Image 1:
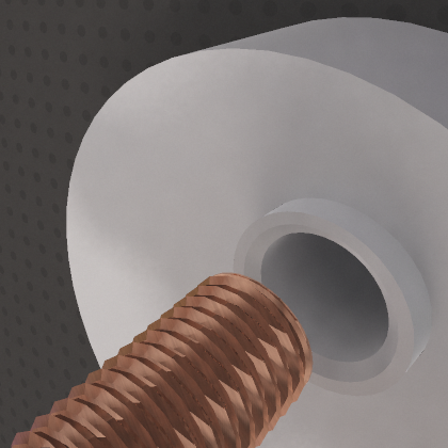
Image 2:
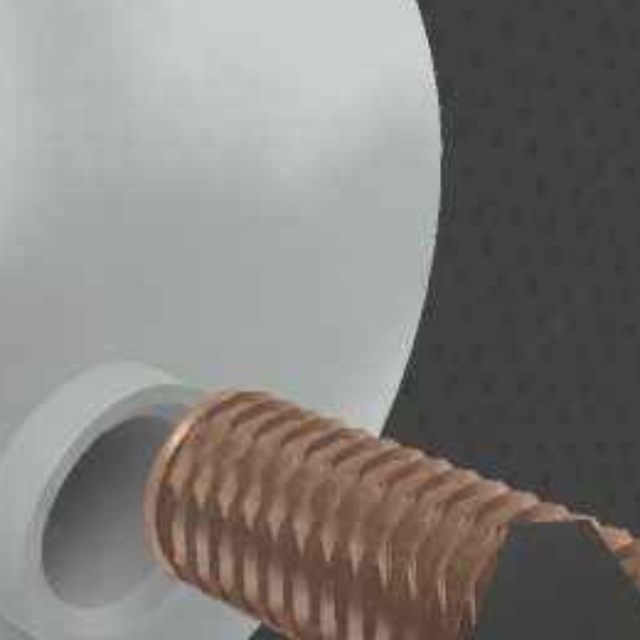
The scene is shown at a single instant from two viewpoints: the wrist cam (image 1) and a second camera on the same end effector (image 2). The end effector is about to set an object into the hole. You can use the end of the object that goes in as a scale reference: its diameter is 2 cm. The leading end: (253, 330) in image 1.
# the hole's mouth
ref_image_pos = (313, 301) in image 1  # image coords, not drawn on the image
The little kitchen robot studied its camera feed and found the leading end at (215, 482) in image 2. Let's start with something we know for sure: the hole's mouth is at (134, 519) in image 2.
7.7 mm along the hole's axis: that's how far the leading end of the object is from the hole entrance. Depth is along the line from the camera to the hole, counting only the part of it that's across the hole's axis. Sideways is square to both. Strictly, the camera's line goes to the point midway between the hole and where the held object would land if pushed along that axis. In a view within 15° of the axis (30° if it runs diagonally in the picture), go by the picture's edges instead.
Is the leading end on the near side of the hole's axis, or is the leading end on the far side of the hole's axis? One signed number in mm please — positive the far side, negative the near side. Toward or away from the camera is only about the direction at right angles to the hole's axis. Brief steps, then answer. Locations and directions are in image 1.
Image 1: leading end at (253, 330), hole at (313, 301)
Image 2: leading end at (215, 482), hole at (134, 519)
Let g be the gap along the axis, d the offset away from image 1's camera, and s the offset downward in image 1
s ≈ -2.3 mm
In image 1 it looks 9.8 mm out along the axis: 0.64 g + 0.77 d + 0.01 s = 9.8
In image 2 it looks 5.2 mm out along the axis: 0.78 g - 0.31 d - 0.55 s = 5.2
Solving: g = 7.6 mm, d = 6.4 mm
Answer: +6.4

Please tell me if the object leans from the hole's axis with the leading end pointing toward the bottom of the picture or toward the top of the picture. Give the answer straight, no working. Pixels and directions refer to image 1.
up
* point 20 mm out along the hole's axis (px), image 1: (241, 364)
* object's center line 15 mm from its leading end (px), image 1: (196, 387)
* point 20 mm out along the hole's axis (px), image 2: (279, 598)
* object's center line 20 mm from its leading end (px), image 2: (364, 548)
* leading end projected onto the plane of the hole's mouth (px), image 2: (162, 454)
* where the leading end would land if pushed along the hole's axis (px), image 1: (279, 309)
